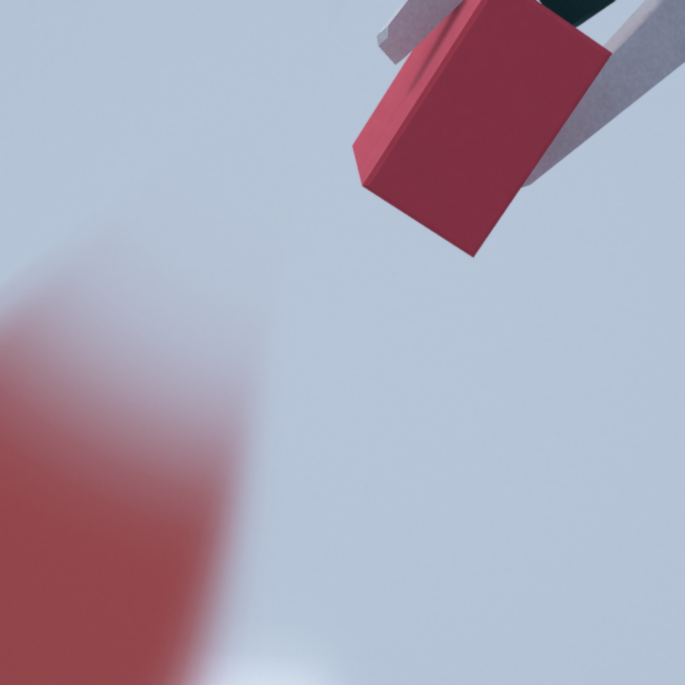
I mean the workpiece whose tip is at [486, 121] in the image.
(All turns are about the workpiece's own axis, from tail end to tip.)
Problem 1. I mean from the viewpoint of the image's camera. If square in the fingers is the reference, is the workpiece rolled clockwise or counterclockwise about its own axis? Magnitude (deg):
14° counterclockwise
